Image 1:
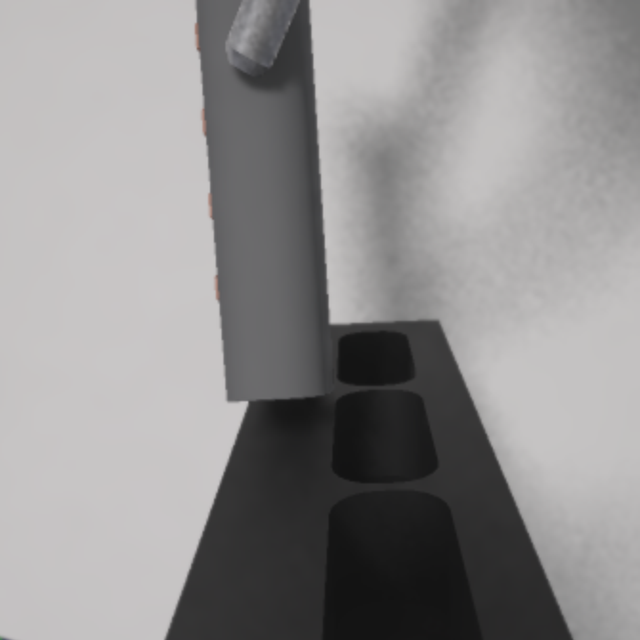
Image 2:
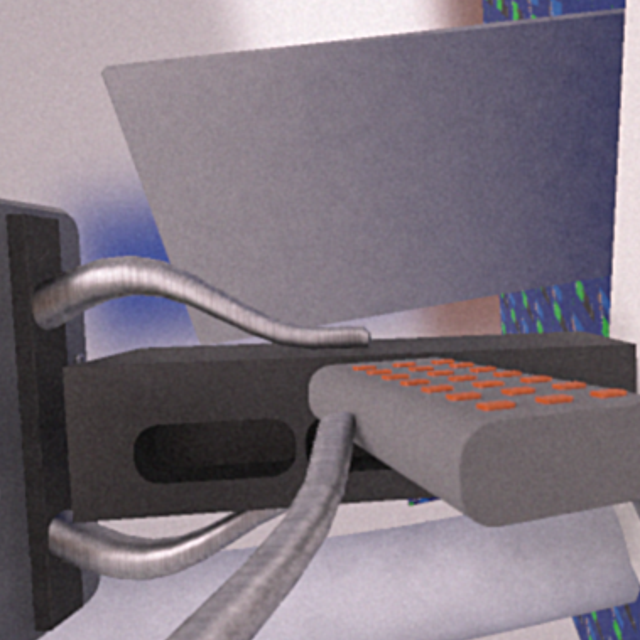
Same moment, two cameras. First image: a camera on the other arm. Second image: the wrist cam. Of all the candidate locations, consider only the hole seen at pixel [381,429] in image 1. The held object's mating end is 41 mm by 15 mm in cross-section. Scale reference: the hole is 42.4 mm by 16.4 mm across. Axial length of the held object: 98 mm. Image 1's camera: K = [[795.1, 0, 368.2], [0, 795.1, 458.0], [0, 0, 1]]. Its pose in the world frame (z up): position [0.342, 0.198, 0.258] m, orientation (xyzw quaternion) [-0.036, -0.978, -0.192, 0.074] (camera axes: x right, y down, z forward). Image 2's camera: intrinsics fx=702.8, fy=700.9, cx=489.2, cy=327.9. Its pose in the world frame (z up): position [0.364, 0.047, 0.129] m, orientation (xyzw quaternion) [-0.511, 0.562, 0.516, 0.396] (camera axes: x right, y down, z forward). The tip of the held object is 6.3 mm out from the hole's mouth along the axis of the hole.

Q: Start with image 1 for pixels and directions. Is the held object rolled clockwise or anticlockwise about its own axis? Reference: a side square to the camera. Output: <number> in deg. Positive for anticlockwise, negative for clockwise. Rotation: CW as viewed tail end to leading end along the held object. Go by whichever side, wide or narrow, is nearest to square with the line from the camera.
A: -6

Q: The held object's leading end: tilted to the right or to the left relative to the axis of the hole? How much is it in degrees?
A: 0°

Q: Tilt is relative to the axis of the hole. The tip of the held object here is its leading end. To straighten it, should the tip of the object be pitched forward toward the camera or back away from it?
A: The tip should be pitched back away from the camera.

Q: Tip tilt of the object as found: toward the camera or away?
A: As found, the tip is tilted 18° toward the camera.

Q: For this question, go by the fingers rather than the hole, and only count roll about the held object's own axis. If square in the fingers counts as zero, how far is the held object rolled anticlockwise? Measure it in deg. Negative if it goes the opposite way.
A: 0

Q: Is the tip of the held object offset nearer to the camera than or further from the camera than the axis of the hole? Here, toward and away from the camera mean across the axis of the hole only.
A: further

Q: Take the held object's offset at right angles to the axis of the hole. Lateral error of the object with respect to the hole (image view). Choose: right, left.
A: Left

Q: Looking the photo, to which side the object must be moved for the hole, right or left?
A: Right

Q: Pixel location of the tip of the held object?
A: (286,395)

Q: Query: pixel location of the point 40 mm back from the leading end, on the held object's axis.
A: (269,149)

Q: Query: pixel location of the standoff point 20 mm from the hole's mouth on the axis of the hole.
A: (377,313)

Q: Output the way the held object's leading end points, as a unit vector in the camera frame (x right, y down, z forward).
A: [0.06, 0.99, 0.11]

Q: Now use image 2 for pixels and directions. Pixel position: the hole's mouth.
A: (382,441)

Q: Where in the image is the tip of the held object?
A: (385,388)

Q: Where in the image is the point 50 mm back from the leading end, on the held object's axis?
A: (458,414)

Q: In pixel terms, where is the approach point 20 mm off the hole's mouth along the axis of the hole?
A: (382,458)

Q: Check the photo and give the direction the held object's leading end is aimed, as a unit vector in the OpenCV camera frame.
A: [-0.44, -0.03, 0.90]

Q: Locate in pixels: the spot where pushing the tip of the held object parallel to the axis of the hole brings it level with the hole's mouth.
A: (385,385)

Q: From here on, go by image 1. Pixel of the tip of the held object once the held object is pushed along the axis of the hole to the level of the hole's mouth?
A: (289,430)

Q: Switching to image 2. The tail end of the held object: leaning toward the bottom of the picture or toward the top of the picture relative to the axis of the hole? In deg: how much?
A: up, 1°
